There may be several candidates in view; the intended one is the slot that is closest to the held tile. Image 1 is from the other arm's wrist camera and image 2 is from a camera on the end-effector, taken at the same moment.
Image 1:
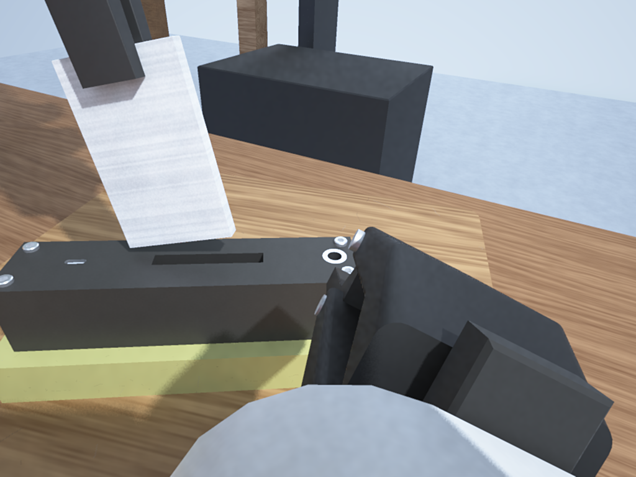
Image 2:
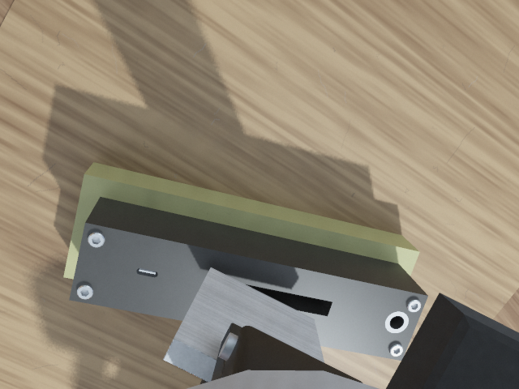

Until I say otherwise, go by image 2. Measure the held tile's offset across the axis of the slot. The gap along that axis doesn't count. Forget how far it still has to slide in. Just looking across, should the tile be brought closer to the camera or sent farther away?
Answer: farther away
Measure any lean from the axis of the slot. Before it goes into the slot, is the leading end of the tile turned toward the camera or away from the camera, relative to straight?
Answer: away
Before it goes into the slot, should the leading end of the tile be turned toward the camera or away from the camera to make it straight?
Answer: toward
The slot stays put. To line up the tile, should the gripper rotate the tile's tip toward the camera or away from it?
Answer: Rotate the tip 13.6° toward the camera.
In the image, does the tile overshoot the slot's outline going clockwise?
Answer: Yes.
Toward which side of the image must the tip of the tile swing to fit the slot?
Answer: Left
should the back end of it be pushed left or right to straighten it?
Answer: right
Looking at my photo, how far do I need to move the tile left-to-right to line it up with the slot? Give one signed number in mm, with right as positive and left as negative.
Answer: +7.7 mm
